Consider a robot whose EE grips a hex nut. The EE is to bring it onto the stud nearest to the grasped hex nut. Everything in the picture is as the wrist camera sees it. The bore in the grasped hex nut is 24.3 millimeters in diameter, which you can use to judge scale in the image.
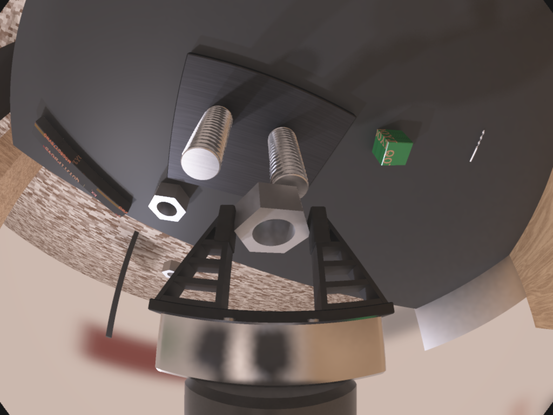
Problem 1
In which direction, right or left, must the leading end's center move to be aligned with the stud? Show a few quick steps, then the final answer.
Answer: Leading end at (270, 207), stud at (290, 189)
Gap along the axis ≈ 4.3 mm
Pushed straight on, it lands at (270, 202)
Its miss has a component of 21.0 px left
Scale that way ≈ 1.61 px/mm
Offset = 21.0 / 1.61 = 13.0 mm
Answer: Right
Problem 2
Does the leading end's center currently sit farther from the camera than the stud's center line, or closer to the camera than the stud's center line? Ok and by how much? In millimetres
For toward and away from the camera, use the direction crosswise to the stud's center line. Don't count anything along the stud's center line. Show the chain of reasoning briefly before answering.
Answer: Leading end at (270, 207), stud at (290, 189)
Gap along the axis ≈ 4.3 mm
Pushed straight on, it lands at (270, 202)
Its miss has a component of 11.7 px farther from the camera
Scale that way ≈ 1.14 px/mm
Offset = 11.7 / 1.14 = 10.3 mm
Answer: Farther, 10.3 mm
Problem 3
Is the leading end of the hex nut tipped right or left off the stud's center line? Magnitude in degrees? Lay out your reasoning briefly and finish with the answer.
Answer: Leading end at (270, 207)
20 mm back along its center line: (273, 233)
If it were straight, that would be at (272, 234)
The difference has a component of 1.9 px right
At about 1.78 px/mm, that's 1.9 / 1.78 = 1.1 mm
Its tail end leans asin(1.1 / 20) = 3° that way, so its leading end points left
Answer: Left, 3°
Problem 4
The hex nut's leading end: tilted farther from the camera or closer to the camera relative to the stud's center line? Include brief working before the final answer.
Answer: Leading end at (270, 207)
20 mm back along its center line: (273, 233)
If it were straight, that would be at (272, 234)
The difference has a component of 1.0 px closer to the camera
At about 1.02 px/mm, that's 1.0 / 1.02 = 1.0 mm
Its tail end leans asin(1.0 / 20) = 3° that way, so its leading end points farther from the camera
Answer: Farther
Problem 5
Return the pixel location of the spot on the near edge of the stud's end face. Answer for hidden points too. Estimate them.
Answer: (289, 175)
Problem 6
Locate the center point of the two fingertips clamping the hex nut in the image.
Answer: (272, 213)
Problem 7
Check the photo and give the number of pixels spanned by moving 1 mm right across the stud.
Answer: 1.7
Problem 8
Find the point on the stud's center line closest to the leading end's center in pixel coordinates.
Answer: (290, 194)
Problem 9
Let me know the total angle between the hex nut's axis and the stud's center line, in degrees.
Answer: 4°
